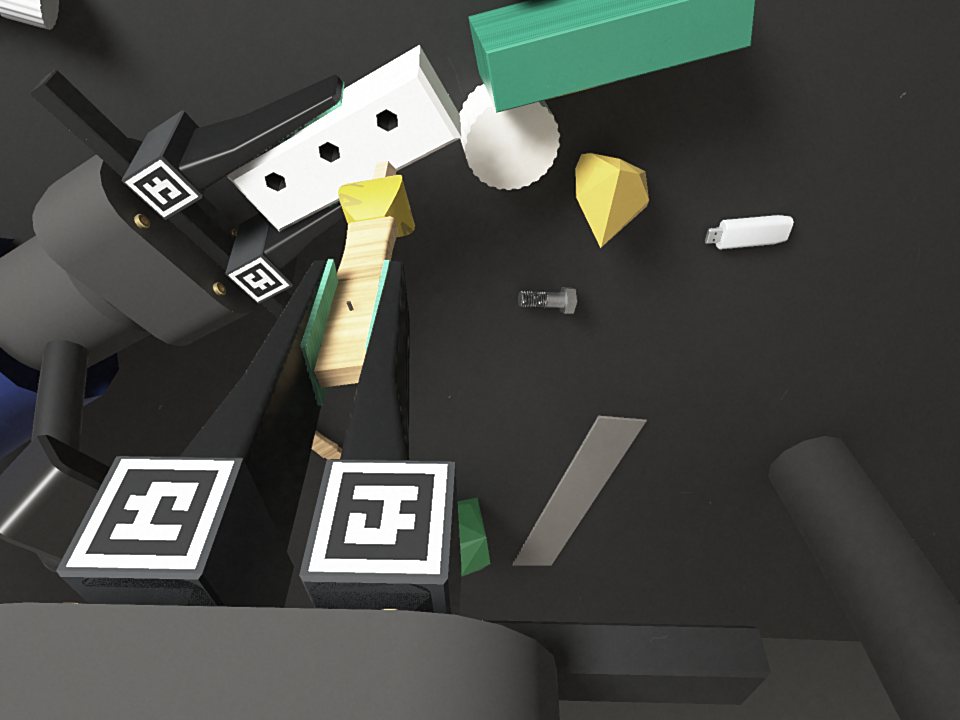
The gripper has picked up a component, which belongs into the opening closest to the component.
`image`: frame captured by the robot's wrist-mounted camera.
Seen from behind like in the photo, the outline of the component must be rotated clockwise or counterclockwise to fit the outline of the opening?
counterclockwise

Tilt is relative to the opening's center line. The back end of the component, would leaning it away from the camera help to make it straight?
Yes

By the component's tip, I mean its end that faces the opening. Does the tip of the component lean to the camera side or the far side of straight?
It leans to the far side, by 5°.

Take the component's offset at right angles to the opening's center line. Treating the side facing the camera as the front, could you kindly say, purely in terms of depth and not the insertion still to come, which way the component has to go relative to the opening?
Toward the back

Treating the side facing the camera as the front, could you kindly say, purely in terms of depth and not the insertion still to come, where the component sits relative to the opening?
In front of it

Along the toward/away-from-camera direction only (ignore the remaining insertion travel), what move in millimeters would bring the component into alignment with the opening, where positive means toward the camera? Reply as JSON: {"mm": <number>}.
{"mm": -1}

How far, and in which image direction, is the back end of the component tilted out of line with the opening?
3° to the left

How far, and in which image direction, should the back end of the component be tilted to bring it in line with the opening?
3° to the right

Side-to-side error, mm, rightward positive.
1 mm

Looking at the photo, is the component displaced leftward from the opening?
No

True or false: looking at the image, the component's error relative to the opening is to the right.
True
